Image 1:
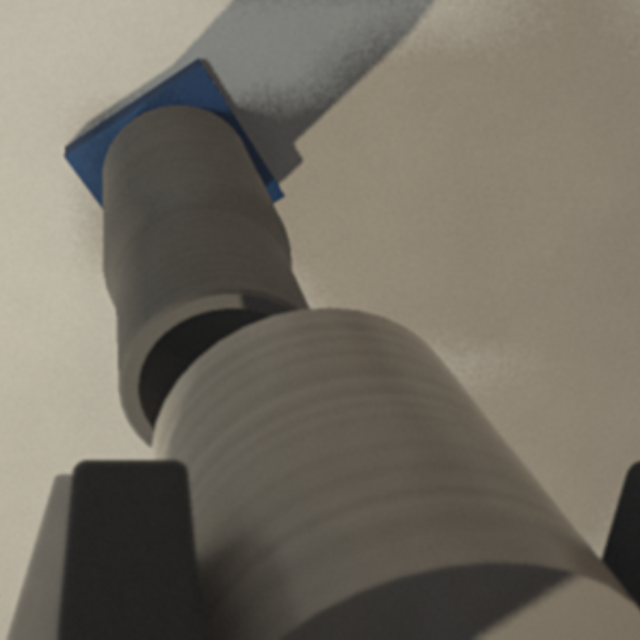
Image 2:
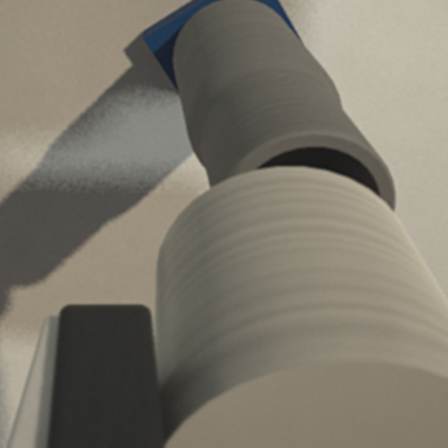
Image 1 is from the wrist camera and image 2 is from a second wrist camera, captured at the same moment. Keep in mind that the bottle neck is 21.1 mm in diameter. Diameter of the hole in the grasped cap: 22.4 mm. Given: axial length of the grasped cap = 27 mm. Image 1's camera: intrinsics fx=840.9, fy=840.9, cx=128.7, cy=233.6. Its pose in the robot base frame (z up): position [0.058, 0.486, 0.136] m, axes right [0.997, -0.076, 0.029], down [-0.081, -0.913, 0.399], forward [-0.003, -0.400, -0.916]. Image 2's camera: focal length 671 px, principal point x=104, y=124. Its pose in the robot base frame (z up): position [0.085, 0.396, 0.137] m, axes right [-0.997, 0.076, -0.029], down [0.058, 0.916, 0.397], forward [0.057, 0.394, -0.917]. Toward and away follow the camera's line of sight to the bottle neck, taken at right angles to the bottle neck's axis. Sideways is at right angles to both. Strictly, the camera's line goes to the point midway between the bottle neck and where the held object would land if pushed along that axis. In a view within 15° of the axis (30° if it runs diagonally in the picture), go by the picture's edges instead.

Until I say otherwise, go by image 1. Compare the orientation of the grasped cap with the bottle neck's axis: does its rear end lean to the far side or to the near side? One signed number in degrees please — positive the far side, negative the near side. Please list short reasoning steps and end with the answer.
If it were straight, the grasped cap would be seen about 40° from end-on
It's seen about 41° from end-on
Its rear end leans 41 - 40 = 1° to the far side, so its leading end points to the near side
Answer: 1
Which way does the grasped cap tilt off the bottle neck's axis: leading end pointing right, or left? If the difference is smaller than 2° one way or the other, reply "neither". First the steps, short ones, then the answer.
Leading end at x=305, y=443
10 mm back along its center line: x=343, y=527
If it were straight, that would be at x=335, y=527
The difference has a component of 7.3 px right
At about 13.57 px/mm, that's 7.3 / 13.57 = 0.5 mm
Its rear end leans asin(0.5 / 10) = 3° that way, so its leading end points left
Answer: left
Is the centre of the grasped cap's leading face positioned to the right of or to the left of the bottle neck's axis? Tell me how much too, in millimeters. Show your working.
Leading end at x=305, y=443, bottle neck at x=226, y=386
Gap along the axis ≈ 11.0 mm
Pushed straight on, it lands at x=280, y=371
Its miss has a component of 56.1 px right
Scale that way ≈ 10.29 px/mm
Offset = 56.1 / 10.29 = 5.5 mm
Answer: right, 5.5 mm
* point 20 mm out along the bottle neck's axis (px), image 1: x=261, y=534
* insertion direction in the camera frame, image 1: [-0.03, -0.40, 0.92]
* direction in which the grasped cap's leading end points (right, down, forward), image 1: [-0.09, -0.40, 0.91]
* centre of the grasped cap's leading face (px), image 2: x=281, y=277
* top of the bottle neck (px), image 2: x=306, y=211
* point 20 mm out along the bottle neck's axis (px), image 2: x=360, y=323
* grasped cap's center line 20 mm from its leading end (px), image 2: x=320, y=430
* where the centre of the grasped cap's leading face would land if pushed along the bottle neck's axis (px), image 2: x=261, y=221
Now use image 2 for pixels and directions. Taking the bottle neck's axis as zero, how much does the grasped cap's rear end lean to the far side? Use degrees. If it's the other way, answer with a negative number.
-1
